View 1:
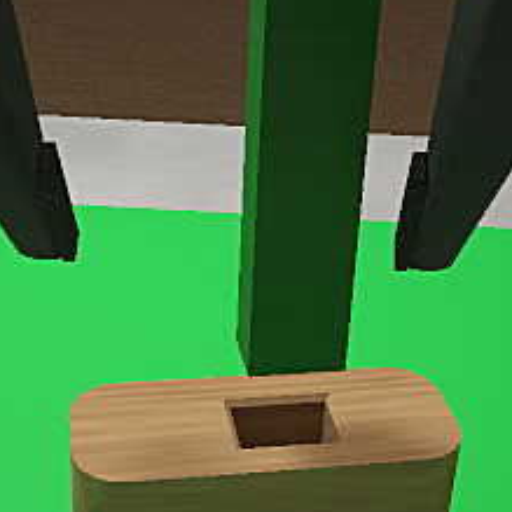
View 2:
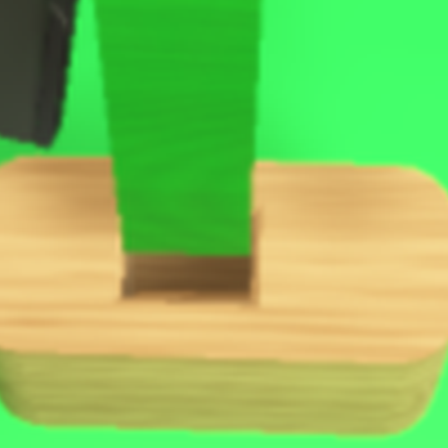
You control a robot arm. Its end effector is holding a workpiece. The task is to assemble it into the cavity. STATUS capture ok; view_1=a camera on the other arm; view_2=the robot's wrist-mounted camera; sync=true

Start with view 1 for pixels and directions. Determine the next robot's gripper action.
It's lined up and straight, so slide it straight in.

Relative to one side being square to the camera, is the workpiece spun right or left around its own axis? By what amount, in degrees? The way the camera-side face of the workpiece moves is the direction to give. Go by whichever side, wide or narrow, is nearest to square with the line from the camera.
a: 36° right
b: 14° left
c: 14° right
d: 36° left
c

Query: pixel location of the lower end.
(289, 357)

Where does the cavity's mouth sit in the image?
(285, 419)

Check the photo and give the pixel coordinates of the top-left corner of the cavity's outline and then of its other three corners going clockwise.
(229, 402), (325, 396), (343, 438), (241, 445)

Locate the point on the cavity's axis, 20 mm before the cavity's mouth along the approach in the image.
(294, 302)

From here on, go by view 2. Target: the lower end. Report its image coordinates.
(187, 214)

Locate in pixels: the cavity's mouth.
(187, 252)

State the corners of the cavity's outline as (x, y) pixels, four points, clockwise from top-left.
(125, 207), (253, 210), (251, 298), (120, 294)

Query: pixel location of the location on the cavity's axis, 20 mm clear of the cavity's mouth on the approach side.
(184, 184)

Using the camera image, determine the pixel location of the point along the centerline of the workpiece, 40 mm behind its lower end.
(182, 50)

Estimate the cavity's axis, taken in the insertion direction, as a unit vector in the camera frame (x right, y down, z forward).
[0.00, 0.50, 0.87]

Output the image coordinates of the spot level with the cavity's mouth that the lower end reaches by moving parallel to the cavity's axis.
(189, 250)

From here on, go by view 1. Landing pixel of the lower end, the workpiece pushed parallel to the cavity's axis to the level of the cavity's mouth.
(284, 420)
